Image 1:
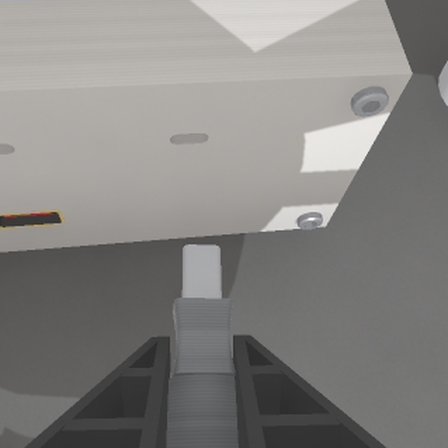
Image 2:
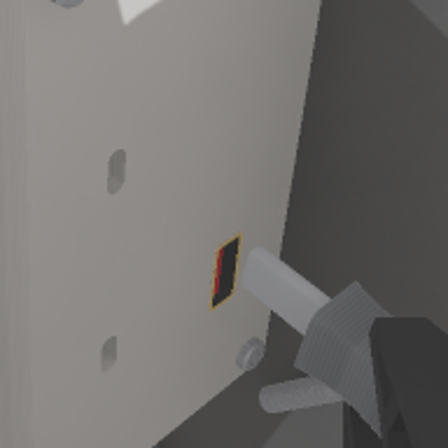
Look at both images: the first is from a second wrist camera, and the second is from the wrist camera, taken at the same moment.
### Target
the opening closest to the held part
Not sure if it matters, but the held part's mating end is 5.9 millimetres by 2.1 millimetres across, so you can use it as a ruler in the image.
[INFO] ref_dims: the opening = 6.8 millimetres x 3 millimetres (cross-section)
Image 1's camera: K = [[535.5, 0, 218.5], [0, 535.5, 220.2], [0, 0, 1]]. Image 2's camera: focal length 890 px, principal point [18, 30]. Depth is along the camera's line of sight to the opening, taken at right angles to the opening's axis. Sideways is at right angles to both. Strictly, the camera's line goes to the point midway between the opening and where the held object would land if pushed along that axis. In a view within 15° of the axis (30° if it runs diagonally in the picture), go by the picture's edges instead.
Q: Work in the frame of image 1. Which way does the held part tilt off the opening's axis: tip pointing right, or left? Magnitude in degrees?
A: right, 6°

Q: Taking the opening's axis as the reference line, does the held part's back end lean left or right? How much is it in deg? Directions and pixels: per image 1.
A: left, 6°

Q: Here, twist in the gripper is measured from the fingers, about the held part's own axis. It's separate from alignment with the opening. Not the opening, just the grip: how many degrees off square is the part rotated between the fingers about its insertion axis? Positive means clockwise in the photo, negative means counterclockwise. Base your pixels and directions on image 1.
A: 5°
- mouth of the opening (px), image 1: [189, 138]
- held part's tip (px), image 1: [201, 247]
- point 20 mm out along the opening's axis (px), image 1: [202, 242]
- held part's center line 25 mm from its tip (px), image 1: [203, 415]
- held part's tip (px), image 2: [250, 264]
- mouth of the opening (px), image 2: [116, 171]
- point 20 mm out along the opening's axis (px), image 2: [244, 259]
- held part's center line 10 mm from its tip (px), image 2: [328, 326]
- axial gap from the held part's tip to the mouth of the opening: 20.8 mm
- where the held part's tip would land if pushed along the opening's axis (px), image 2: [116, 172]
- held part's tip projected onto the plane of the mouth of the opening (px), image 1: [188, 139]

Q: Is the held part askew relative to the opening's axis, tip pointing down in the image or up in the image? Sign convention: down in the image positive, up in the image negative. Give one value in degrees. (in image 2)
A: -4

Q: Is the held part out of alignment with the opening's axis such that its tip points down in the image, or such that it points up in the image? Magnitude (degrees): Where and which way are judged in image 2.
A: up, 4°
